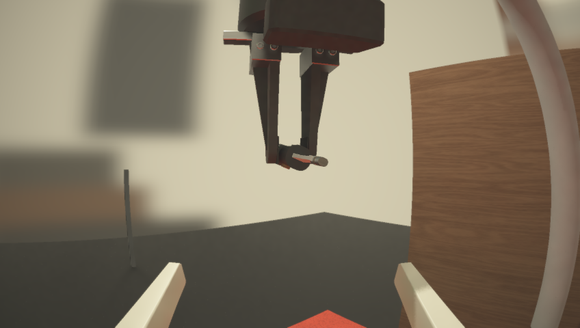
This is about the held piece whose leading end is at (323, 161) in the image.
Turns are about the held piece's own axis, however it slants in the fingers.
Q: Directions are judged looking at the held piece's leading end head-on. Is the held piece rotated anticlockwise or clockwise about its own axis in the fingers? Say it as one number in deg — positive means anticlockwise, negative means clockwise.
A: -22

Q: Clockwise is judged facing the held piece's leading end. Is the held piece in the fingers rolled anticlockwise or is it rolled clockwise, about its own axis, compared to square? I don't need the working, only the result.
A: Clockwise

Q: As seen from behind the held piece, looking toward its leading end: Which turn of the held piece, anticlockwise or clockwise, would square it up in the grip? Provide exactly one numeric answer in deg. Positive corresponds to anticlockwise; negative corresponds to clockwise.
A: -22

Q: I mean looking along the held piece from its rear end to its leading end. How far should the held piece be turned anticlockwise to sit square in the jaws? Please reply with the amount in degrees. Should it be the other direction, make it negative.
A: -22
